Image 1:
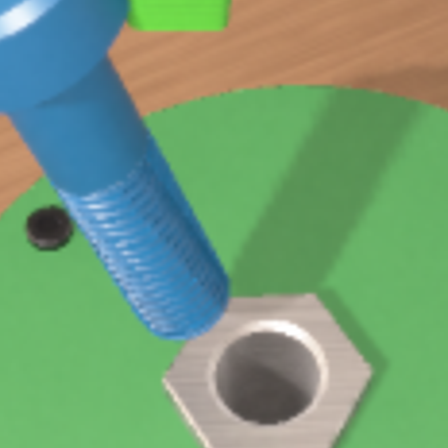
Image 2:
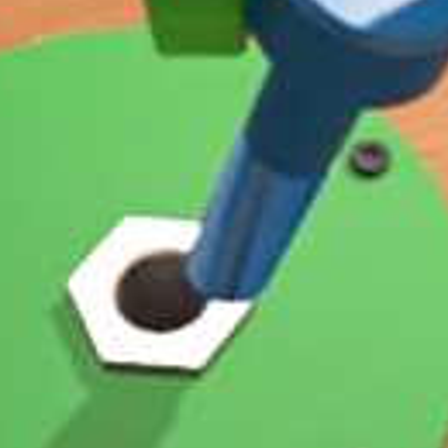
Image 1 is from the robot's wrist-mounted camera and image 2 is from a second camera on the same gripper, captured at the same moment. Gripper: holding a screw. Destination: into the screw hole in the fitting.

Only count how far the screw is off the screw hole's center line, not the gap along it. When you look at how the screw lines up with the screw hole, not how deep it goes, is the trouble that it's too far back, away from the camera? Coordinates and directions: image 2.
No

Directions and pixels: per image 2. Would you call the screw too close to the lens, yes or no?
Yes

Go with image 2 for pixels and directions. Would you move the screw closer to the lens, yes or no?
No

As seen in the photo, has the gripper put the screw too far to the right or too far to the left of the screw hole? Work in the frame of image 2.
It has put it too far to the right.

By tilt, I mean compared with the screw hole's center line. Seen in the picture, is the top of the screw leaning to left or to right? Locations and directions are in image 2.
right

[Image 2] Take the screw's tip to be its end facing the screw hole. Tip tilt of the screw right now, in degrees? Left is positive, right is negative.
+13°

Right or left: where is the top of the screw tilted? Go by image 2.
right

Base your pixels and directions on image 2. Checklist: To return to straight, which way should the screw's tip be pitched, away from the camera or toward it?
The tip should be pitched 2° toward the camera.
